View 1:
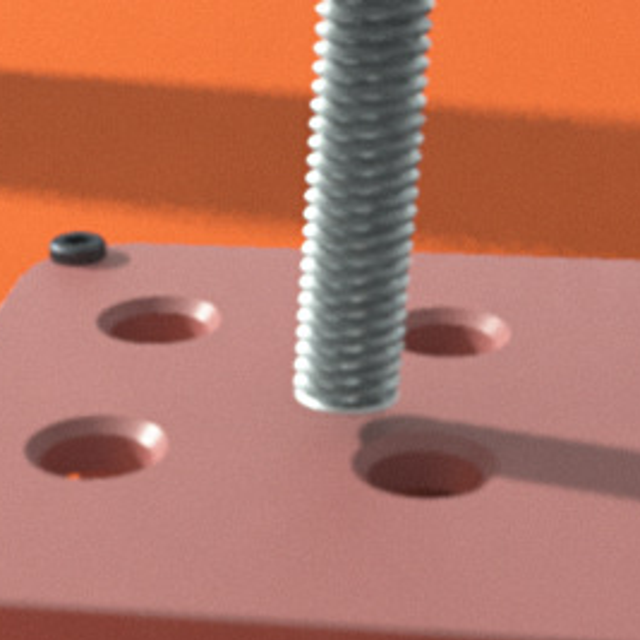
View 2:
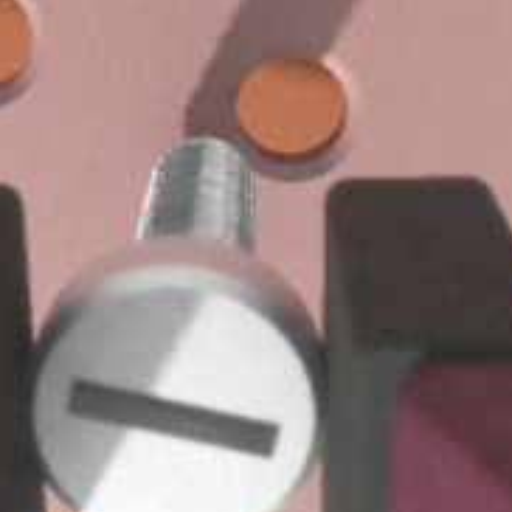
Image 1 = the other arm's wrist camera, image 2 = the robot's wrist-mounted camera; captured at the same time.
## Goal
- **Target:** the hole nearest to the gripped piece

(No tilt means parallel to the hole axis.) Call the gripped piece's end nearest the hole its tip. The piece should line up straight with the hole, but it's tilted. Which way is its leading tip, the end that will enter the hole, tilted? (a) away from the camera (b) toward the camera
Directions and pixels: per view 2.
a
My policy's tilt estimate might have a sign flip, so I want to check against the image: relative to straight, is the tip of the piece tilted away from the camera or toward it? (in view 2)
The tip is tilted away from the camera.
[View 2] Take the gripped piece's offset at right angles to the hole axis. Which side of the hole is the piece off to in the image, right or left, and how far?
Left, 9 mm
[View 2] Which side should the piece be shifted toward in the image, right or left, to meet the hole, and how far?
Right, 9 mm
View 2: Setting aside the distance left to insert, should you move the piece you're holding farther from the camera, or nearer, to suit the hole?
Nearer
